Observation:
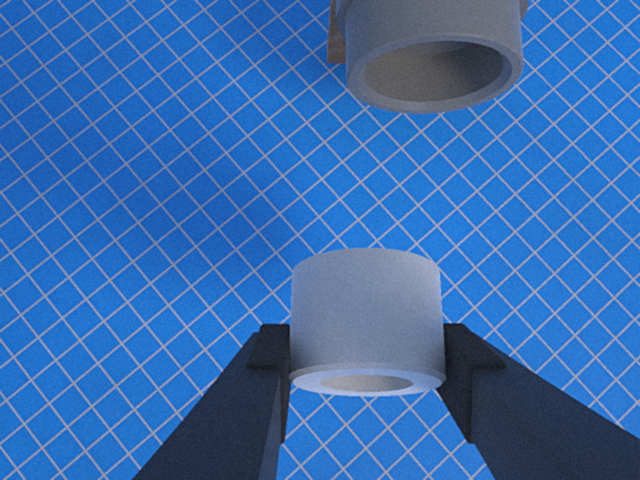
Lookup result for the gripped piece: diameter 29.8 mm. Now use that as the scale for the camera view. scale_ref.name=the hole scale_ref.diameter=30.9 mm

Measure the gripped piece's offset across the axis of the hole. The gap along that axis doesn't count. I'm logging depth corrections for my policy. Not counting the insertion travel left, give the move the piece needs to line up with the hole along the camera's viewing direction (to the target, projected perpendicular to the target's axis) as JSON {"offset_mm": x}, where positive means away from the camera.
{"offset_mm": 6.1}
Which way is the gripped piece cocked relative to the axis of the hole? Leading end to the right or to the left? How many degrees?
0°
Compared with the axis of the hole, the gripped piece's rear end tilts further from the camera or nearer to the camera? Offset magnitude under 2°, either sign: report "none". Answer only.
nearer
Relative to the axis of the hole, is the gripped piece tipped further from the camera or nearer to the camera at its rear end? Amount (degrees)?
nearer, 12°
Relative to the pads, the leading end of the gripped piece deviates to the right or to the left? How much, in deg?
right, 1°
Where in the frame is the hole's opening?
x=432, y=79
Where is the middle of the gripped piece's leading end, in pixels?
x=365, y=275
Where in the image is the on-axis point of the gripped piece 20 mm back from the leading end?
x=366, y=374
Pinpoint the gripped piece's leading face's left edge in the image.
x=293, y=278
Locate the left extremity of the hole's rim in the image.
x=364, y=84
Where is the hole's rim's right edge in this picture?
x=503, y=75
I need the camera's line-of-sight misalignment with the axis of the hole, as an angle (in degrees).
64°
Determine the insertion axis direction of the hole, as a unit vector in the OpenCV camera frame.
[0.00, -0.98, 0.20]
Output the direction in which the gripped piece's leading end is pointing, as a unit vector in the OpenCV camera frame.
[0.02, -0.92, 0.40]
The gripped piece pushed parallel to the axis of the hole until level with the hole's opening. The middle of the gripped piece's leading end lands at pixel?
x=361, y=71
